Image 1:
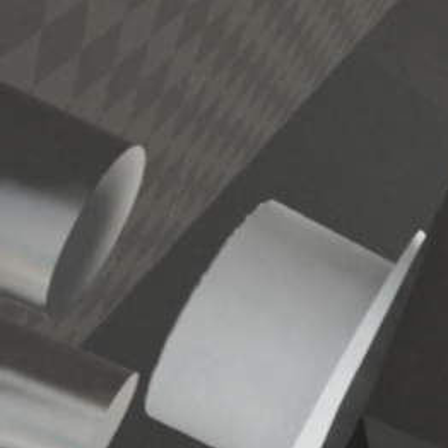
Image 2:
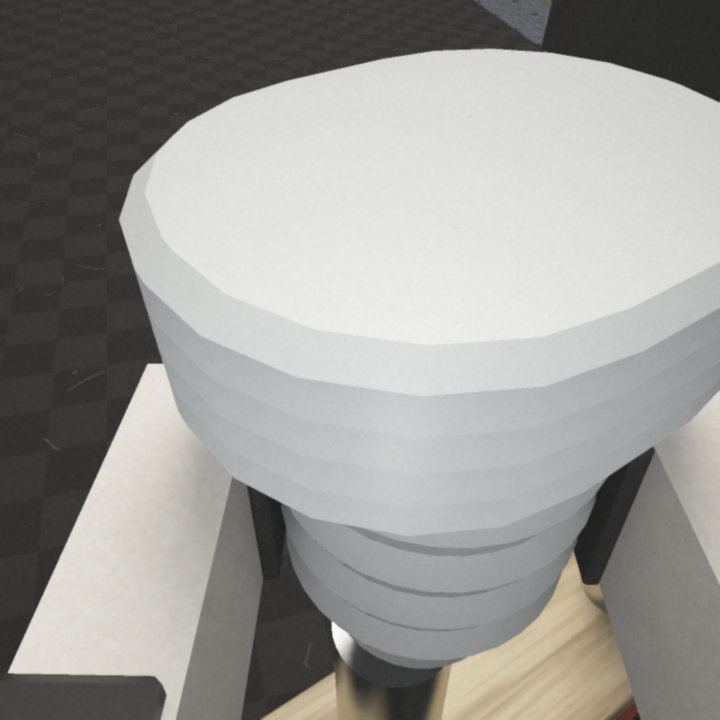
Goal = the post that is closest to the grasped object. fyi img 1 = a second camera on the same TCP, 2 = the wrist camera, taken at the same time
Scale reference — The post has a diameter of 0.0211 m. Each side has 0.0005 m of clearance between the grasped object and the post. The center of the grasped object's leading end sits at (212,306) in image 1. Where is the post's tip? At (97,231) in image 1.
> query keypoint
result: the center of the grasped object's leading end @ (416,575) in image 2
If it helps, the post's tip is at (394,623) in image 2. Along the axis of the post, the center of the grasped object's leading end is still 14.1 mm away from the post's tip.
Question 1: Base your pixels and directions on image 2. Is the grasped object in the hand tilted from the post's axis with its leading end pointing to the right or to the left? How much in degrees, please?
0.7 deg left
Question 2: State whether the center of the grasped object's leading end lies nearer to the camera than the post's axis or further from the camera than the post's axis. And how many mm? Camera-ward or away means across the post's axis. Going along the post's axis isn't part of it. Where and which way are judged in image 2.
0.5 mm further
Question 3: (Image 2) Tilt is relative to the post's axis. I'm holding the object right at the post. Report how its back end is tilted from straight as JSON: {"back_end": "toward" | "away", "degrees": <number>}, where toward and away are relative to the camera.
{"back_end": "toward", "degrees": 5.1}
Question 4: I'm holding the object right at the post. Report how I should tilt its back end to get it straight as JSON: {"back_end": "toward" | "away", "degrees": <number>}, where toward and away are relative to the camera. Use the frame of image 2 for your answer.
{"back_end": "away", "degrees": 5.1}
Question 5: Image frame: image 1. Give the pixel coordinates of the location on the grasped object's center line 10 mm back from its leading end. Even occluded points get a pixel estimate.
(292,346)
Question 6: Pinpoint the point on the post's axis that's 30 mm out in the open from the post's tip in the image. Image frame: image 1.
(351,345)
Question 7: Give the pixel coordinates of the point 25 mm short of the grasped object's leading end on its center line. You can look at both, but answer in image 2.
(428,481)
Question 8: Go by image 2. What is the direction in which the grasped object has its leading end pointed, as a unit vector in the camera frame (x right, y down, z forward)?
[0.00, 0.72, 0.69]
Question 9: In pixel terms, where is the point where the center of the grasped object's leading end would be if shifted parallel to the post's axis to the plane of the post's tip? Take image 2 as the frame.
(412,622)
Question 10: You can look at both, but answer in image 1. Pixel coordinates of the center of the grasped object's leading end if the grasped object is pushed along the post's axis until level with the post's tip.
(91,252)
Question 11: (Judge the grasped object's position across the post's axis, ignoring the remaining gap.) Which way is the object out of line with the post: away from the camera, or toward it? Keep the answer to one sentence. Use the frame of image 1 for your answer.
It is out of line away from the camera.
